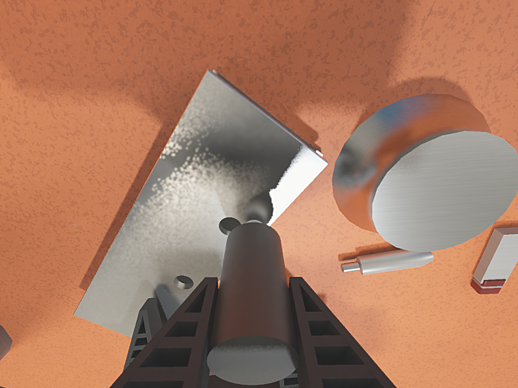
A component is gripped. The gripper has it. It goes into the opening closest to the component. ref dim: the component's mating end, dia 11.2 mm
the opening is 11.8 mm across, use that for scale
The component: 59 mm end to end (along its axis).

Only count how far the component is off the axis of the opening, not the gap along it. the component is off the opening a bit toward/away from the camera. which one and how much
toward, 3 mm
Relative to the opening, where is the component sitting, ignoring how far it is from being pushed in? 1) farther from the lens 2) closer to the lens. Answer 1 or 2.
2
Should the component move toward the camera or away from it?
away
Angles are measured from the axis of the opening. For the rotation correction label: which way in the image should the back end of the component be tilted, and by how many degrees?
Left, 3°
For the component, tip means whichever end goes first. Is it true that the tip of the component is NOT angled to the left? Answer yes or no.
no
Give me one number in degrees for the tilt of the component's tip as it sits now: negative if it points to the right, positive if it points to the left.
+3°
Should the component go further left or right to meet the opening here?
left
